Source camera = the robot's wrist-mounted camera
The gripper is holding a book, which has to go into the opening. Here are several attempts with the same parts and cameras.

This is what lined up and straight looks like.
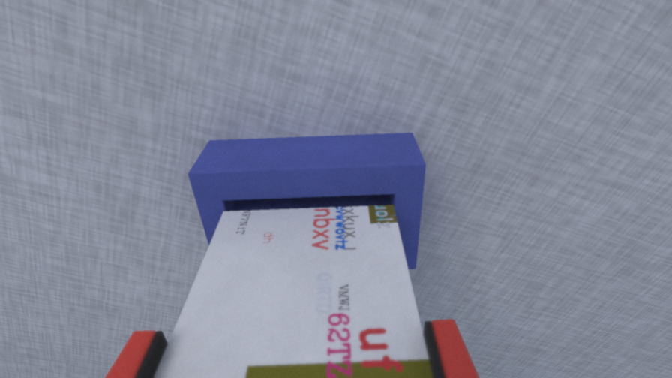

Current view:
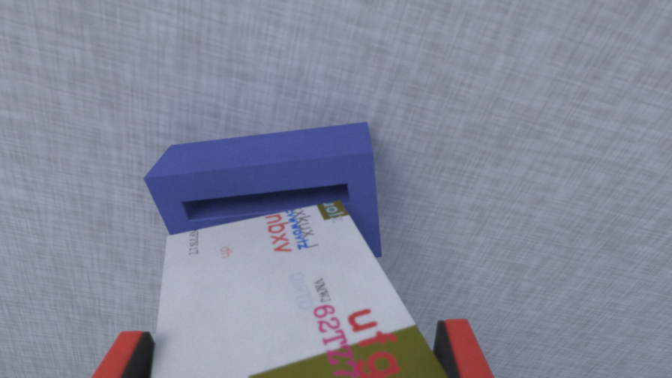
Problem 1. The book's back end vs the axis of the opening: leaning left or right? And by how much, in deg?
right, 16°
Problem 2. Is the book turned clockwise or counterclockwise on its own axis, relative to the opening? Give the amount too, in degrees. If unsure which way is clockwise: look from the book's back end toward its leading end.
clockwise, 5°
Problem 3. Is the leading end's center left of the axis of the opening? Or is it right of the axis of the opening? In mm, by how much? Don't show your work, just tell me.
left, 1 mm
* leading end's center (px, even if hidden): (259, 222)

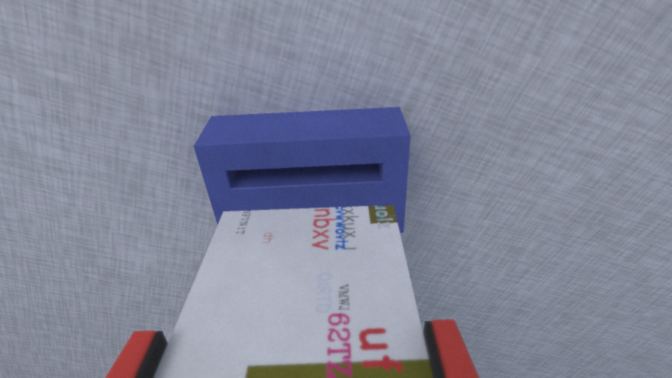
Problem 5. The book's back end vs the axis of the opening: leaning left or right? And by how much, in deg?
left, 1°
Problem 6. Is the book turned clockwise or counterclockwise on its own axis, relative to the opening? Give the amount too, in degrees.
0°
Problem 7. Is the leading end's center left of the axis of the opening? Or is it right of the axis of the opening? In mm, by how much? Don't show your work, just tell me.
right, 3 mm
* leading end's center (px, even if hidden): (309, 213)

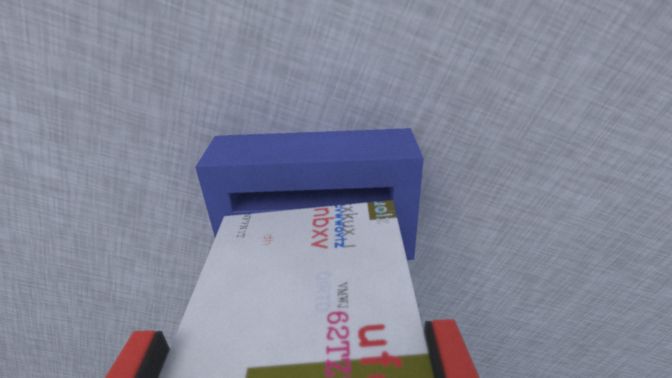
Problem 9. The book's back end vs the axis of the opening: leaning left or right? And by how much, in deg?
0°
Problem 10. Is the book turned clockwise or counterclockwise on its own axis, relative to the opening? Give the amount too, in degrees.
counterclockwise, 4°
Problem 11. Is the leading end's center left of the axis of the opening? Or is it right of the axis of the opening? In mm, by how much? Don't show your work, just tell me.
left, 1 mm
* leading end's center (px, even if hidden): (309, 213)
